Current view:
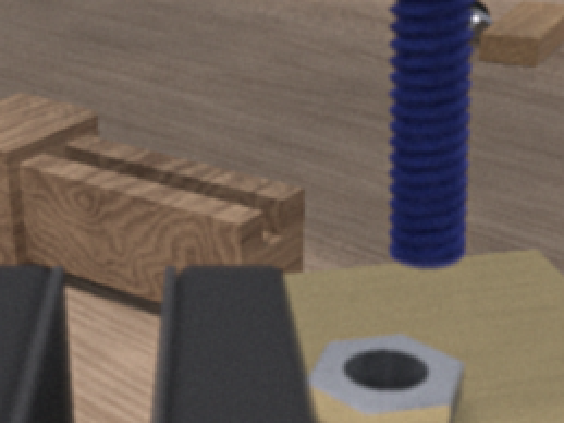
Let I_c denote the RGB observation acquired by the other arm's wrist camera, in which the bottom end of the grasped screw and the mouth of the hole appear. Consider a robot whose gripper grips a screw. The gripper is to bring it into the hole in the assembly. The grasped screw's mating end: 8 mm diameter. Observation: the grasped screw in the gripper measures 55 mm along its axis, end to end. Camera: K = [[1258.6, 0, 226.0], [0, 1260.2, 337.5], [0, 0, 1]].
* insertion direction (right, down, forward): [0.01, 0.88, 0.47]
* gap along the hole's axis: 13 mm
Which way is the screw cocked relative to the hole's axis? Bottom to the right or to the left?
right
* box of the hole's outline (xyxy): [343, 349, 429, 391]
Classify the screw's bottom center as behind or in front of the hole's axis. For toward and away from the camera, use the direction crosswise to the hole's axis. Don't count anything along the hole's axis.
behind
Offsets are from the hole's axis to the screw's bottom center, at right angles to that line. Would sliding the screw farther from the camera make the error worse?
Yes
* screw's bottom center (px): (427, 254)
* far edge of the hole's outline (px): (387, 349)
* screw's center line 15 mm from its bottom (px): (429, 111)
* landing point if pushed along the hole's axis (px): (419, 366)
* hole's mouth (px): (385, 369)
